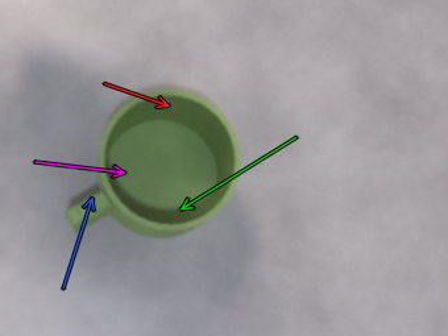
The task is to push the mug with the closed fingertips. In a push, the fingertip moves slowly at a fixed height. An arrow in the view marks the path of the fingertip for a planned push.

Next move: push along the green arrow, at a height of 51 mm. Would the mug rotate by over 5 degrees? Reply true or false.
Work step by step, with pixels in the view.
The push goes from [296, 137] to [181, 208].
In the view, it goes mostly left.
The center of mass is at [156, 174]. Projected to the push's height, it's at [158, 170].
The push's line passes below the center of mass.
Pushing left, below the center of mass, turns it clockwise.
Answer: true
